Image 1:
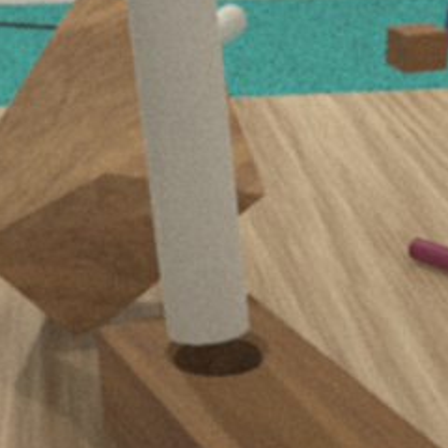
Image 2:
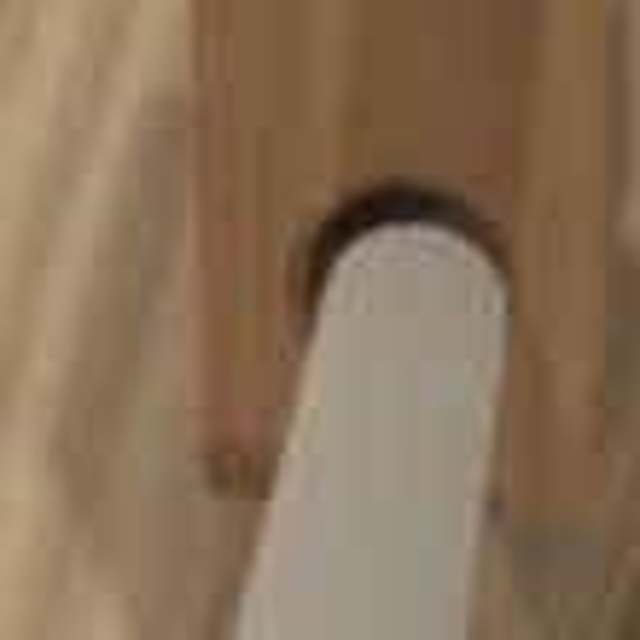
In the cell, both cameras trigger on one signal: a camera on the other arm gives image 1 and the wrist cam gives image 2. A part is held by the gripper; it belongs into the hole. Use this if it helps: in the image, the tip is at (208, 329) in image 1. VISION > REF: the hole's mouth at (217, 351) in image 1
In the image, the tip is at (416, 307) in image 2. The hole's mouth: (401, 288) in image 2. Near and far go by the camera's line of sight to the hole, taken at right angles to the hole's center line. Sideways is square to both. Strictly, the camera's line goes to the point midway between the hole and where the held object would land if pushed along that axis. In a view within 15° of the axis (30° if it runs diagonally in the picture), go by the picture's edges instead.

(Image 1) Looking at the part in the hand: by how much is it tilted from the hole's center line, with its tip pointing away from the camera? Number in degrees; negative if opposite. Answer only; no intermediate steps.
-9
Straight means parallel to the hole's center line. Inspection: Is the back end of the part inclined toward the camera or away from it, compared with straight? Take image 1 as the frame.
The back end is inclined 9° away from the camera.
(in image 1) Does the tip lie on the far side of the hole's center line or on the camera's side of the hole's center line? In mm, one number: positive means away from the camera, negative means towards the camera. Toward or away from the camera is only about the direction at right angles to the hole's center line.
-0.6
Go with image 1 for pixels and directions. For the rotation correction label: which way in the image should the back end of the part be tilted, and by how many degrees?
Right, 5°
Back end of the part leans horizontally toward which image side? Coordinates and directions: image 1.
Left
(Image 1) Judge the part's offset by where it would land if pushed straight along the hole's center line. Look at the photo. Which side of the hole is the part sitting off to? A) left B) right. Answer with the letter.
A
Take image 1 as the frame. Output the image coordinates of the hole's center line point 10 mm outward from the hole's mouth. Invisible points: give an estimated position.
(216, 295)
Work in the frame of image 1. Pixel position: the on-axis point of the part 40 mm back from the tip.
(180, 79)
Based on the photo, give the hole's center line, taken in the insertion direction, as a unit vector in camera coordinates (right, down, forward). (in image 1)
[-0.01, 0.91, 0.42]
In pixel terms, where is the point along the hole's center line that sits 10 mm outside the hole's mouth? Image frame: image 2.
(386, 330)
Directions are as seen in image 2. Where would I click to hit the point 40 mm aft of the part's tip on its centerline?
(355, 616)
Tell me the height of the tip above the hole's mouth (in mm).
4.2 mm
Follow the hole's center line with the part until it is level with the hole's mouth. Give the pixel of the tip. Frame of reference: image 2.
(422, 290)
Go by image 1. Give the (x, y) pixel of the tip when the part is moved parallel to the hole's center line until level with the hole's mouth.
(209, 353)
